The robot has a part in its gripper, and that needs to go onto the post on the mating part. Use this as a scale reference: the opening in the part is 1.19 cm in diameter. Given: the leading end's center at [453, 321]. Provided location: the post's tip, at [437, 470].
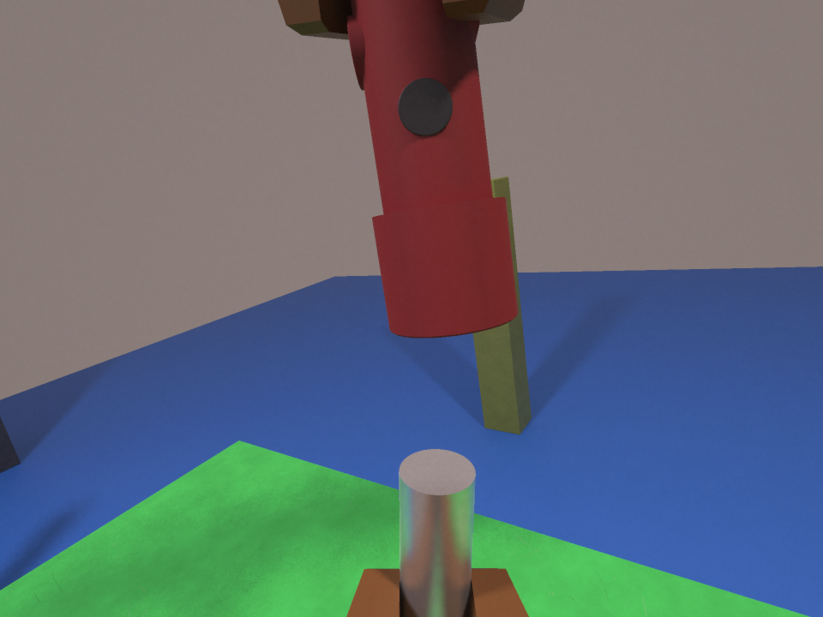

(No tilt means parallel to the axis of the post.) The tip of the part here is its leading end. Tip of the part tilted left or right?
Right

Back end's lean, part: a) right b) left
b

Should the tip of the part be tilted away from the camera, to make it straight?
Yes

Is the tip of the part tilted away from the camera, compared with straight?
No

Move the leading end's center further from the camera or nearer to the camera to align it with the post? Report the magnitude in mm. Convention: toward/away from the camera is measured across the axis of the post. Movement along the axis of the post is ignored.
9.2 mm nearer

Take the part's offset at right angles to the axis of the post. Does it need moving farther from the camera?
No.
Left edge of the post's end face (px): [399, 468]
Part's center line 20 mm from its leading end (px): [435, 192]
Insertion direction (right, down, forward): [0.00, 0.96, 0.27]
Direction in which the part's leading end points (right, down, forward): [0.15, 0.97, 0.17]
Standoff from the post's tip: 20.9 mm
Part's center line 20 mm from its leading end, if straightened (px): [456, 190]
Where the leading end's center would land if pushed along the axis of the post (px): [449, 438]
